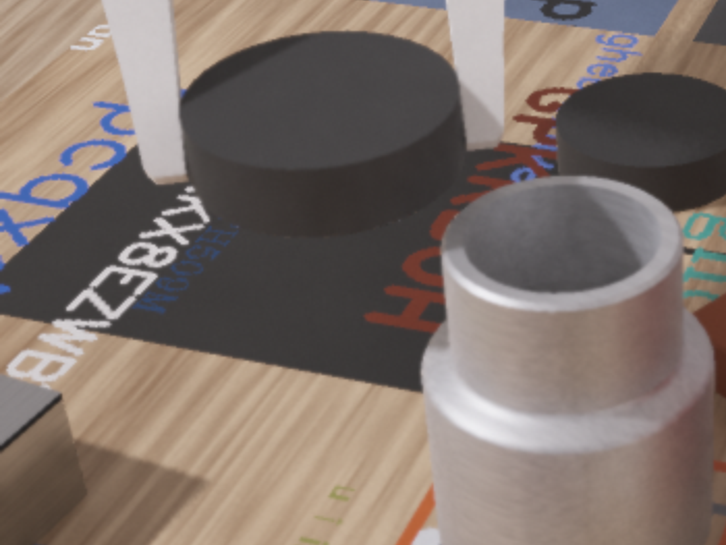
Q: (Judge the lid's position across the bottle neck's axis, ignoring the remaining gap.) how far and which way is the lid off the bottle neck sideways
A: 32.3 mm left
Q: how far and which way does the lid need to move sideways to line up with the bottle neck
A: 32.3 mm right
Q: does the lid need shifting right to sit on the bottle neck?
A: yes
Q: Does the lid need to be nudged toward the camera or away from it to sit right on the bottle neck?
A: Toward it
